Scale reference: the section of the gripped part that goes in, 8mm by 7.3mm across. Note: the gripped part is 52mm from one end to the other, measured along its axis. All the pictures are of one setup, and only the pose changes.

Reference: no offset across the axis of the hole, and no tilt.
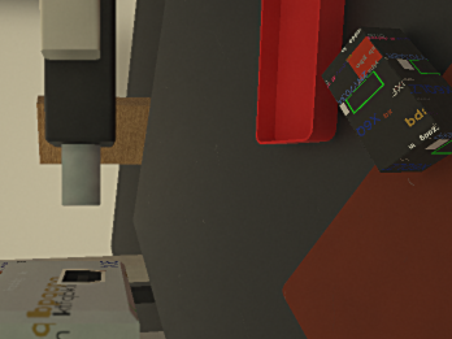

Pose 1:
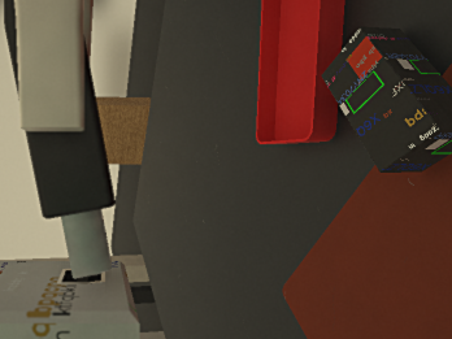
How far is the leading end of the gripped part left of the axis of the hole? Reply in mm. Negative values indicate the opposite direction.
-2
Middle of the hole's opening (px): (82, 276)
